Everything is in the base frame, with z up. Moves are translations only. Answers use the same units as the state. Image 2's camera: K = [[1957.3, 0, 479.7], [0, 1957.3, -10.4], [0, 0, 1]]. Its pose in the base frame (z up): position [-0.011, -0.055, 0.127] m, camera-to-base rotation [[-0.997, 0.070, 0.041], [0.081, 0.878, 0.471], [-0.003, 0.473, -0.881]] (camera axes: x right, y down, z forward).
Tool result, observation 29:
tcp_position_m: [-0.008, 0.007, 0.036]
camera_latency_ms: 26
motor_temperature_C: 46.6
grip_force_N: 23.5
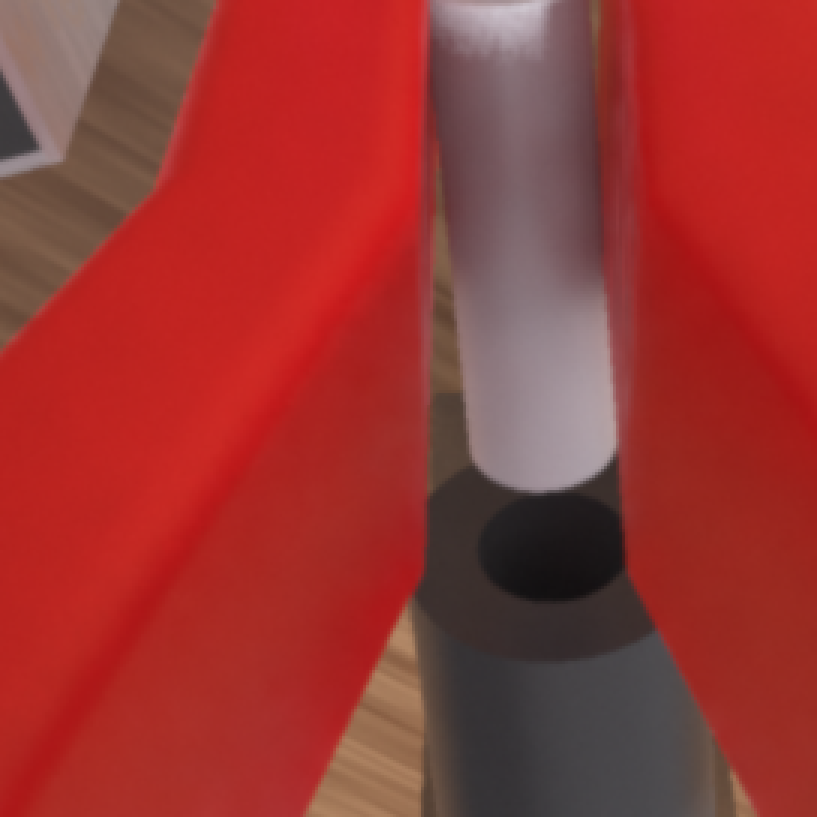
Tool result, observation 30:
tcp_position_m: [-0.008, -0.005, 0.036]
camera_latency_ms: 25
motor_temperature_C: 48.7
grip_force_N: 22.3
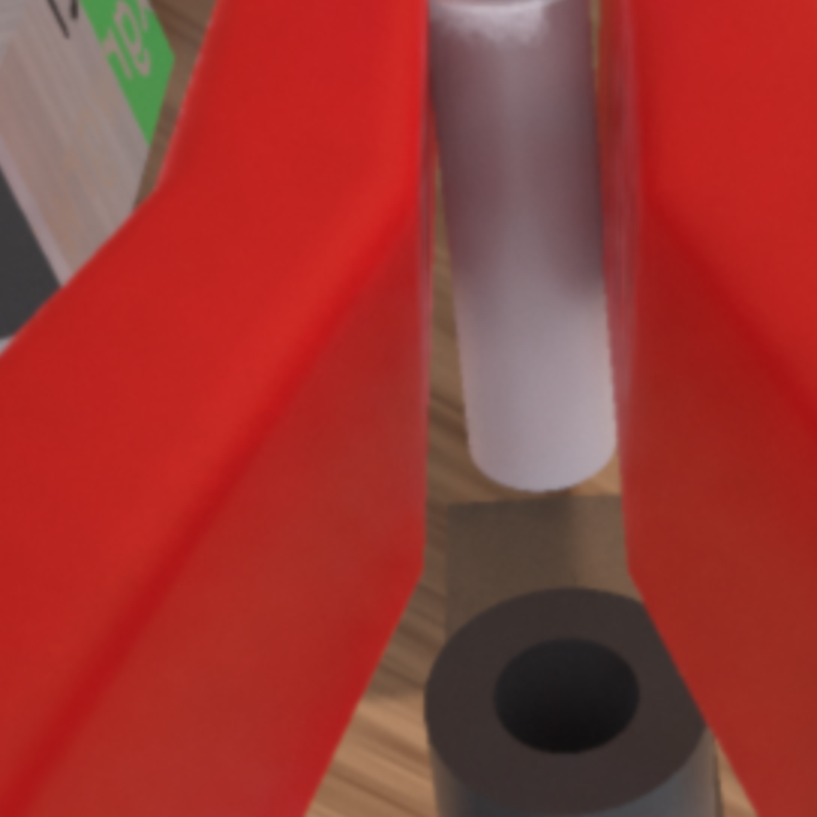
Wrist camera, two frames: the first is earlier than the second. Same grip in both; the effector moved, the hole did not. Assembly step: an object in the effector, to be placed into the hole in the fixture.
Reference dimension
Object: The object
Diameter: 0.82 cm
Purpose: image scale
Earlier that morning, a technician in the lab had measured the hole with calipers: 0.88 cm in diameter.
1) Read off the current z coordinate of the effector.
0.036 m
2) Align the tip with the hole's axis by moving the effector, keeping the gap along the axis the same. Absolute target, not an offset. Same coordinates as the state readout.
[-0.008, -0.005, 0.036]
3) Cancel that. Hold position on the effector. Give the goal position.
[-0.008, -0.005, 0.036]
